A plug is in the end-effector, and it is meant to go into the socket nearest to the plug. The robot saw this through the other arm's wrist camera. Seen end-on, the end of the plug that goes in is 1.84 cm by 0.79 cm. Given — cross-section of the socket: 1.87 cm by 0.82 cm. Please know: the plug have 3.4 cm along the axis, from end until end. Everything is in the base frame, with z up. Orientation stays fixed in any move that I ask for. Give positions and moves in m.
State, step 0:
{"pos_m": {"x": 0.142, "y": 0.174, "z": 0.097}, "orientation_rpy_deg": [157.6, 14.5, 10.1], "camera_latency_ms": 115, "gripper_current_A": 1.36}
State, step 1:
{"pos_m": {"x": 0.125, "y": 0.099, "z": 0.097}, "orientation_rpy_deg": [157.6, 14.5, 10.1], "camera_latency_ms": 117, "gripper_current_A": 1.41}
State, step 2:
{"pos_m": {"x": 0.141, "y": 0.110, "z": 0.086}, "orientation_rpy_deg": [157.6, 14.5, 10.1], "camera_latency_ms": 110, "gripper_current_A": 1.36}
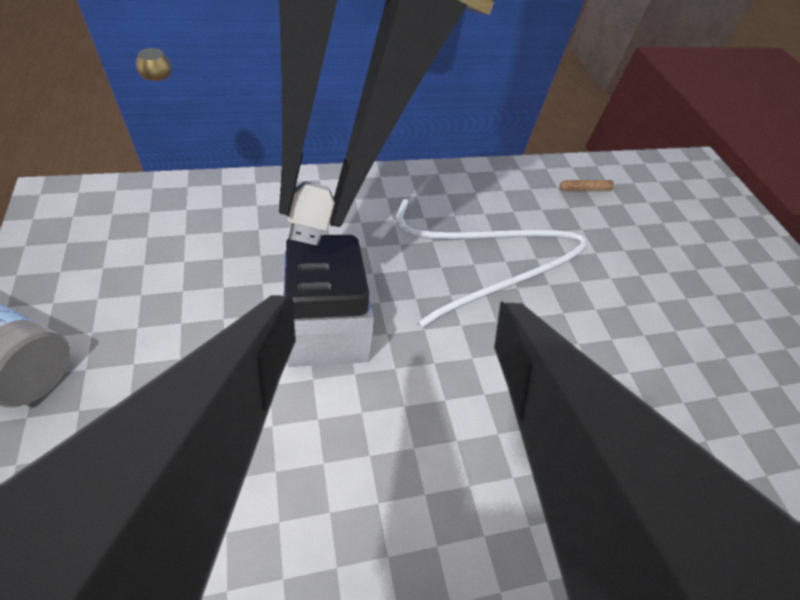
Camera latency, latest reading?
110 ms

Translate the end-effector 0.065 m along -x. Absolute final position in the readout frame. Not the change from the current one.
{"x": 0.076, "y": 0.110, "z": 0.086}
